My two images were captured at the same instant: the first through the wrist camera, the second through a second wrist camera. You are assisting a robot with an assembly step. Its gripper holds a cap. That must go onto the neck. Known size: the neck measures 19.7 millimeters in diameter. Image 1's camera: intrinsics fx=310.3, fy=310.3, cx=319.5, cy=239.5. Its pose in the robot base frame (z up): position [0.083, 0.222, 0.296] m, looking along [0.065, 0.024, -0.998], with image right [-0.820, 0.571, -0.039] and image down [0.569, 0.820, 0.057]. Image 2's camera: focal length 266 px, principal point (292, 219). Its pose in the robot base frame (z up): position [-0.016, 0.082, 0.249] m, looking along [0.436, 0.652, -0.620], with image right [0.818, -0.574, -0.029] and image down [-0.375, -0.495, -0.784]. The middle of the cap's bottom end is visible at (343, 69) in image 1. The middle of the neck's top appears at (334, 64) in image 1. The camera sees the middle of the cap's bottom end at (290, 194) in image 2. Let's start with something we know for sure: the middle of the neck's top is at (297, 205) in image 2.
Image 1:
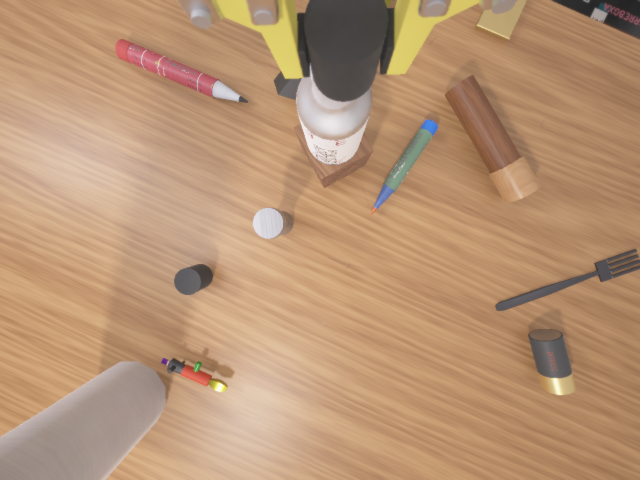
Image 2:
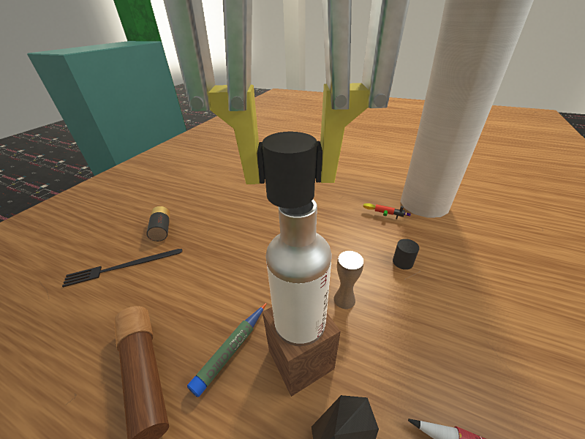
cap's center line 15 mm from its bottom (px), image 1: (344, 46)
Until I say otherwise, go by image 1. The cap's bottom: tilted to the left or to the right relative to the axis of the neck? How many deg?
1° right
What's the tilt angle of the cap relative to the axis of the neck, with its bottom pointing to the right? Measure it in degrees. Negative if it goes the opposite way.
1
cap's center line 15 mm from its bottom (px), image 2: (290, 168)
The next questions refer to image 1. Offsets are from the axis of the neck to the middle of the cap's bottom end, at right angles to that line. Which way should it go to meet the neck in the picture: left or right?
Left
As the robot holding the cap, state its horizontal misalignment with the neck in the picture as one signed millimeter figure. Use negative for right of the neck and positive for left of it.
-3.6 mm
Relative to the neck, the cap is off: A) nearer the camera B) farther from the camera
A
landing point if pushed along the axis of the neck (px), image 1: (343, 74)
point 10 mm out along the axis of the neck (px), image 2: (297, 188)
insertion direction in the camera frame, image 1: [0.04, -0.06, 1.00]
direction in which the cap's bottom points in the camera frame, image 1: [0.06, -0.05, 1.00]
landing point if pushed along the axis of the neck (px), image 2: (290, 201)
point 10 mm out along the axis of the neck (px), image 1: (334, 50)
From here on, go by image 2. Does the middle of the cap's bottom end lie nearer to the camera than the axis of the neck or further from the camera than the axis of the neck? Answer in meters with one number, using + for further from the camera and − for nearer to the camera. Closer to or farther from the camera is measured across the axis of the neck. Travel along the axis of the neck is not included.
0.0037
